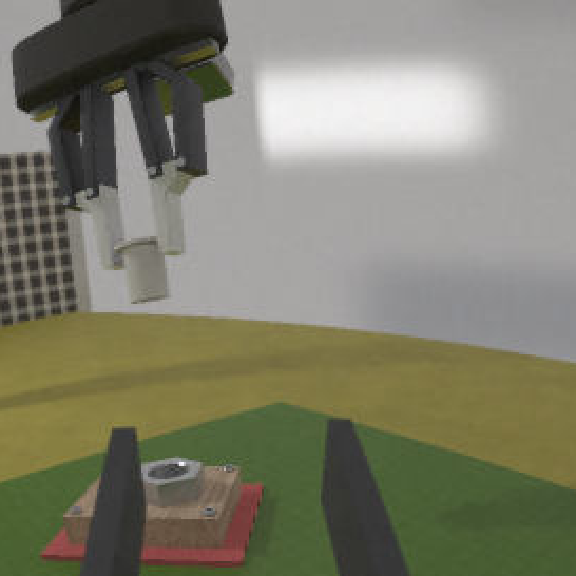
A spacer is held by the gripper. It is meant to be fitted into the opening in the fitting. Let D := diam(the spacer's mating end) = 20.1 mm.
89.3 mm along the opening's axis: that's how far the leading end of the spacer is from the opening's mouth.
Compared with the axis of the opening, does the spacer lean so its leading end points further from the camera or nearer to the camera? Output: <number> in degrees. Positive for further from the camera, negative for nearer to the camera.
-9

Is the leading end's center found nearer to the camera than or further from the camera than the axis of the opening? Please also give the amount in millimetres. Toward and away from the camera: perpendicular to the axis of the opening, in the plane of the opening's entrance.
Unclear from this view: probably between 2 mm nearer and 11 mm further. A closer look or another angle would help.

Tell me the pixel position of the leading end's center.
(150, 299)

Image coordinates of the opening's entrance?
(167, 470)

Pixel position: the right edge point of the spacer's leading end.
(170, 296)

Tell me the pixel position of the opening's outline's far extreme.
(167, 463)

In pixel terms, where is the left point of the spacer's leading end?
(130, 303)

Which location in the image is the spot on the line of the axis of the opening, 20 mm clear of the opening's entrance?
(163, 434)

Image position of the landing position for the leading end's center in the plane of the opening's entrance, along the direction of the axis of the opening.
(169, 468)

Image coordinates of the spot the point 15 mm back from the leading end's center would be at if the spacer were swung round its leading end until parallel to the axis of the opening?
(147, 269)
